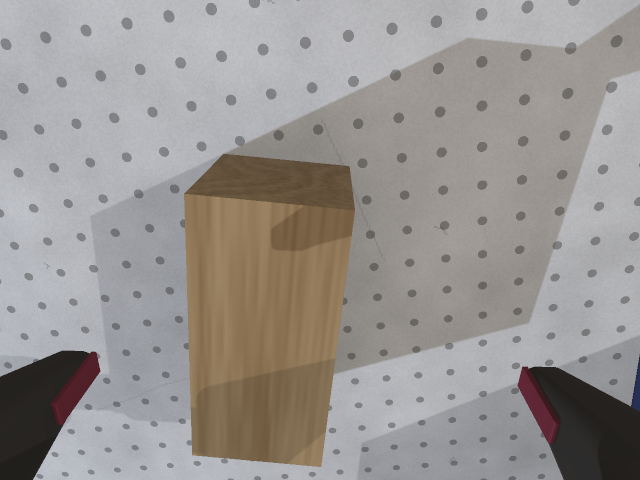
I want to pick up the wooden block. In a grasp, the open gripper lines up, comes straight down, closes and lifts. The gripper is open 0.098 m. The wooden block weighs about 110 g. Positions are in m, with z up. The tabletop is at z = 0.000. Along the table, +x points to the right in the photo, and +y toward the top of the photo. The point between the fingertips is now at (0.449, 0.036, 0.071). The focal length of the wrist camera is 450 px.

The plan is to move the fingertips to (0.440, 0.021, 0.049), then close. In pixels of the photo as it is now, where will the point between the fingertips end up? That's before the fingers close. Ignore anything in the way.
(279, 359)

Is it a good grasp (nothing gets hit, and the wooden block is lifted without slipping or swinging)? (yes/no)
no

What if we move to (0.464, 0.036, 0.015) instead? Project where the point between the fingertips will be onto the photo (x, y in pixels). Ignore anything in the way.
(357, 261)

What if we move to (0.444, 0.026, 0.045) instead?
(293, 340)

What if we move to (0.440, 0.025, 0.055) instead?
(275, 363)

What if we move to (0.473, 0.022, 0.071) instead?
(404, 418)

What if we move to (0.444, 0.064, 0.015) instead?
(299, 186)

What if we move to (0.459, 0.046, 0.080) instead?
(352, 359)
